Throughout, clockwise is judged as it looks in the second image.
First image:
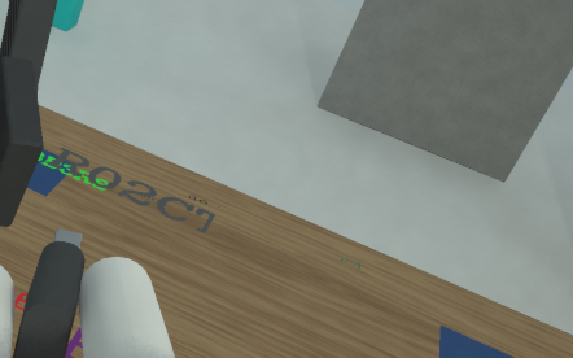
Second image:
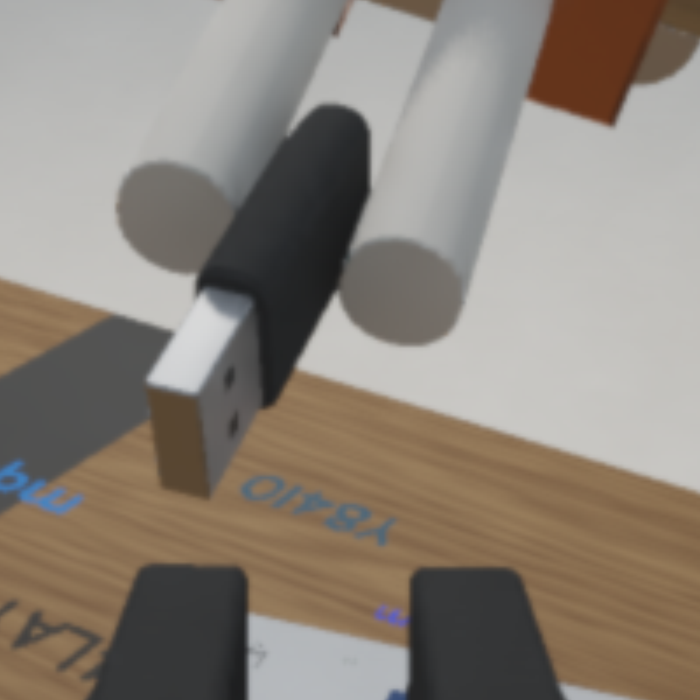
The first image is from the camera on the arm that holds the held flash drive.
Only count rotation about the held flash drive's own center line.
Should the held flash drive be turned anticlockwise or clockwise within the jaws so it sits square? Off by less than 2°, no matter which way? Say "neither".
Clockwise

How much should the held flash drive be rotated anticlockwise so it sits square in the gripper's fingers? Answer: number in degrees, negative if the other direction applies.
-13.0
